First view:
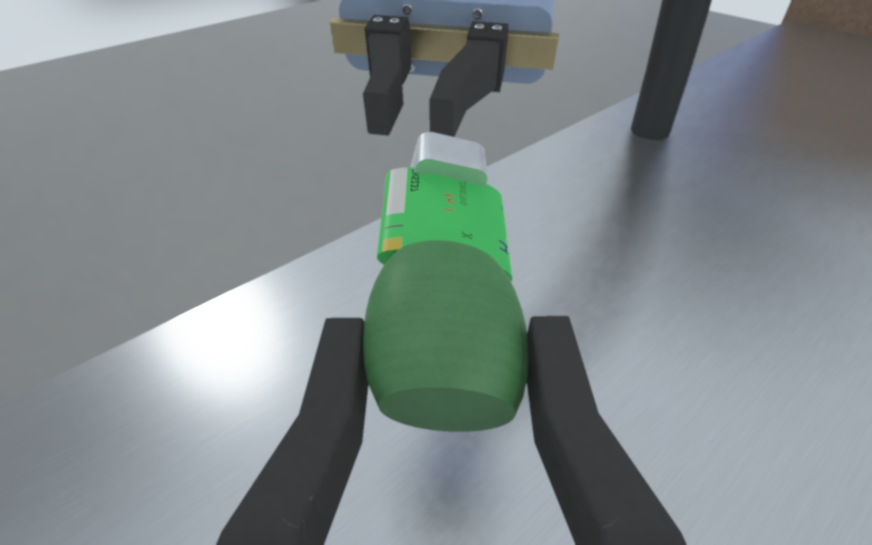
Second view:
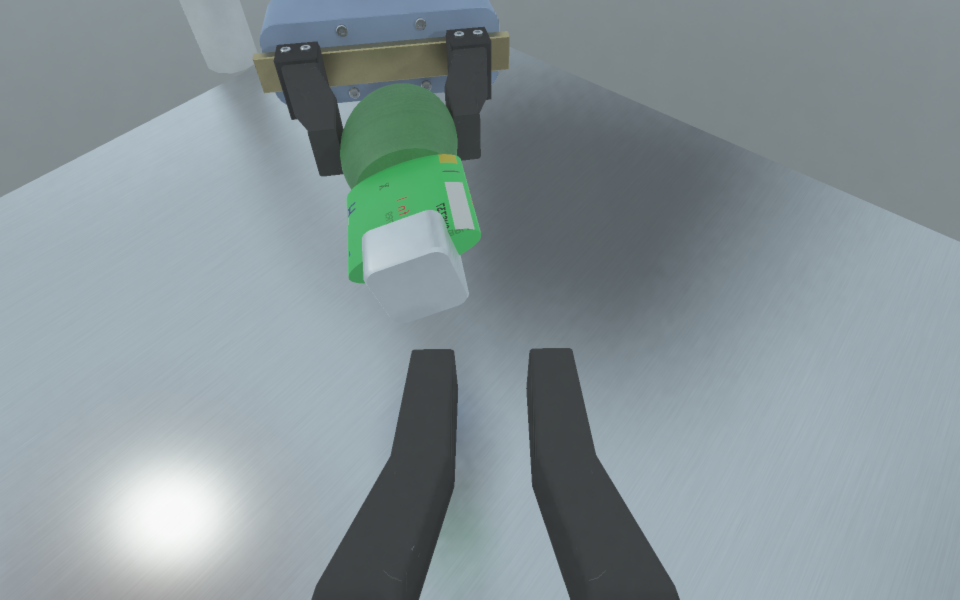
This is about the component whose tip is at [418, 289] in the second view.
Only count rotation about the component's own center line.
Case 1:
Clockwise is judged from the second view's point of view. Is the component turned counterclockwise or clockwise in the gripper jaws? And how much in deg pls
counterclockwise, 16°
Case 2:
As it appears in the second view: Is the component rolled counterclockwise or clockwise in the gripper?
counterclockwise
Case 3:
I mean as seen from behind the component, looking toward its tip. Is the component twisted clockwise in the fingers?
yes
